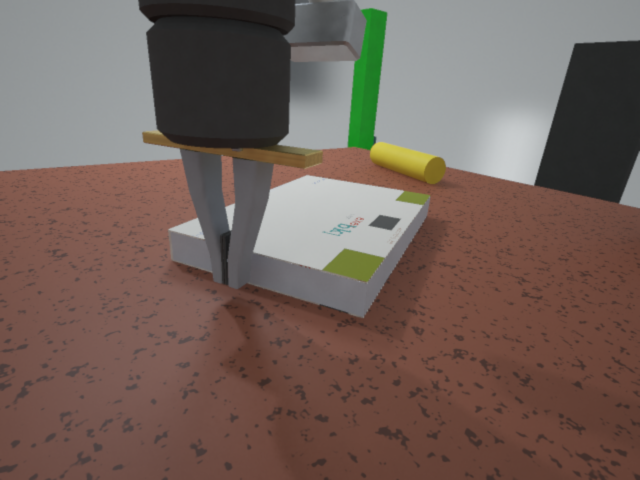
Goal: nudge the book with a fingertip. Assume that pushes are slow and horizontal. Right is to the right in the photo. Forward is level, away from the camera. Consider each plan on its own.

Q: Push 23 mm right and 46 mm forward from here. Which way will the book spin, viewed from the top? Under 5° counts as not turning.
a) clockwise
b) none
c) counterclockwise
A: b

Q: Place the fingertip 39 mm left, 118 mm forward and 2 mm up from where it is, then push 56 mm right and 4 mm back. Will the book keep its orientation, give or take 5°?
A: Yes.

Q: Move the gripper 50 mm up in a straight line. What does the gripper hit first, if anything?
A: Nothing

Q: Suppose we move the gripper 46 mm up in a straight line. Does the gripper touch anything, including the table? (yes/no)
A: no

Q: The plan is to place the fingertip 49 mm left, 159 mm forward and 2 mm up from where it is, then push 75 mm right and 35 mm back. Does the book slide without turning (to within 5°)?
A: Yes.

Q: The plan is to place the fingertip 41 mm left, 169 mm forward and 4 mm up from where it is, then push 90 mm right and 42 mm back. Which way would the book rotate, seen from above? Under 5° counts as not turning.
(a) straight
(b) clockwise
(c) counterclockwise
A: b
